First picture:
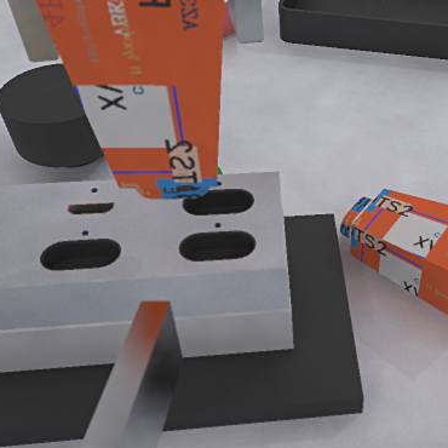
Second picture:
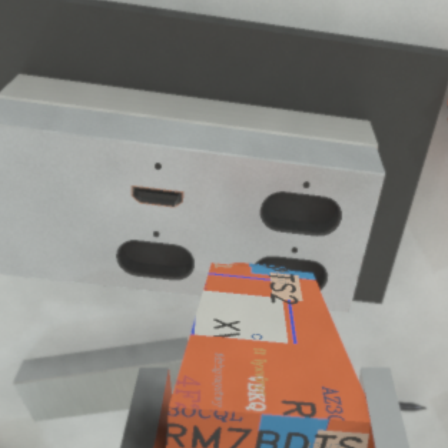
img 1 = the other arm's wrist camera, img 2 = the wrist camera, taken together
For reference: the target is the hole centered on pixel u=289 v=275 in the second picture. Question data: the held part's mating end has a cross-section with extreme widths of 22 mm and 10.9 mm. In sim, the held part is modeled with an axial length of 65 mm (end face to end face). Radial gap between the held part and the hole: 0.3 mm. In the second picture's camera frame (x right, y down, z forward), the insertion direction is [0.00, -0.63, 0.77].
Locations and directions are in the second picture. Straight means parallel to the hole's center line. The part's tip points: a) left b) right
a

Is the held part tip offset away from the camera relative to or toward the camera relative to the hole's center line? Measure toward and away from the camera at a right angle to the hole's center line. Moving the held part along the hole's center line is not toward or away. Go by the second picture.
toward

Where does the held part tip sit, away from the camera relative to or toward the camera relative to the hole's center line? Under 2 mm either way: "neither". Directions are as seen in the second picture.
toward

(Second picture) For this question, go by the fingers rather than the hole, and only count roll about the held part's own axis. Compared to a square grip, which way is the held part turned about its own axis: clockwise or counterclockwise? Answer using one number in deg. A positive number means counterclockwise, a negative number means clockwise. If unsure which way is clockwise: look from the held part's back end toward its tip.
-8
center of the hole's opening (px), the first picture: (217, 245)
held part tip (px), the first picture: (174, 187)
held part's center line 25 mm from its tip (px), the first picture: (161, 116)
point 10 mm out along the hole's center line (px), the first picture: (213, 222)
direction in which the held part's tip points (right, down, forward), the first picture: [-0.08, 0.65, 0.75]
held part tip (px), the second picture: (257, 280)
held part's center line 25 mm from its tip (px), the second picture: (259, 335)
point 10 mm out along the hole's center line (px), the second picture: (290, 293)
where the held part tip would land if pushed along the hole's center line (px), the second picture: (258, 248)
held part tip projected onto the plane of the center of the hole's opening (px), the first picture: (183, 230)
